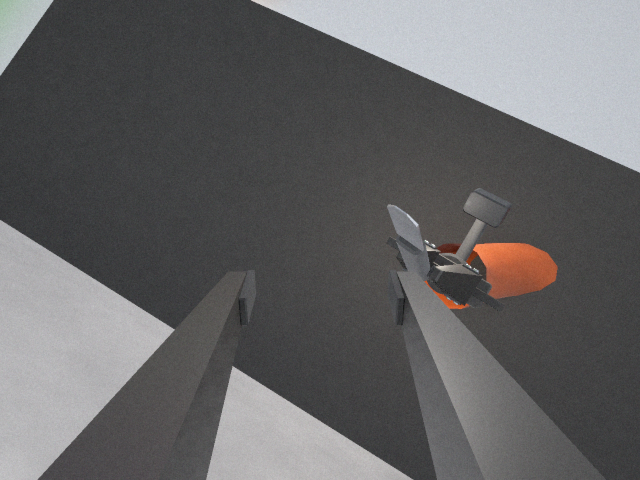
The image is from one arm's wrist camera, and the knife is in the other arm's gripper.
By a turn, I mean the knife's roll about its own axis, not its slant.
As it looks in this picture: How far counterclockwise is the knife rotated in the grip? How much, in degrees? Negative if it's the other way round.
-4.8
